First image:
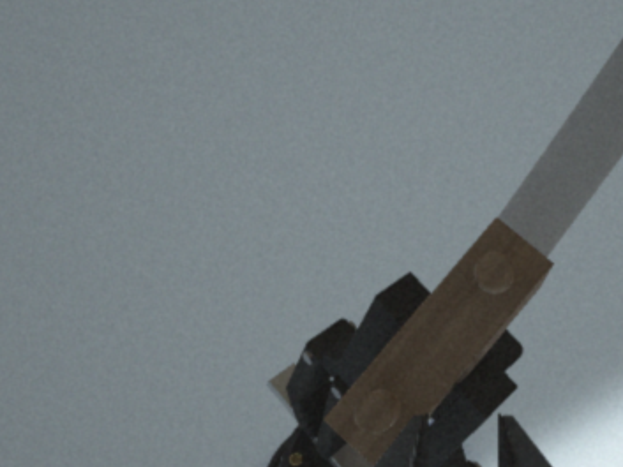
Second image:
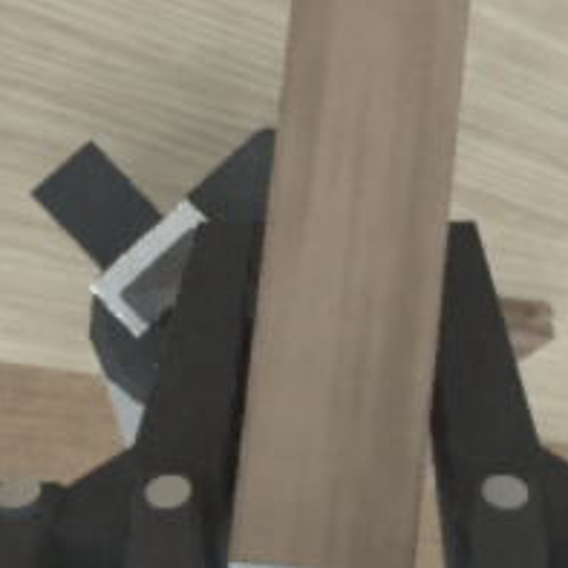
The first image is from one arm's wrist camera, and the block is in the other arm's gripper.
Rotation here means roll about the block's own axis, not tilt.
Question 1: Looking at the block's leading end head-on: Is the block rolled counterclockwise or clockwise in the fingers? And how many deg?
counterclockwise, 6 degrees
